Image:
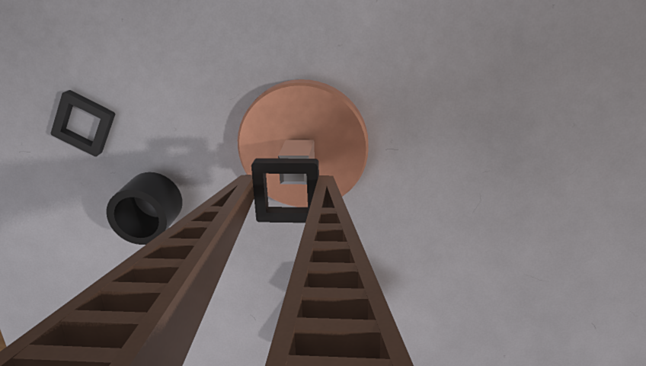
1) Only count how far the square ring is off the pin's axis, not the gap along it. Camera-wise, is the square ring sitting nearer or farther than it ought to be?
nearer
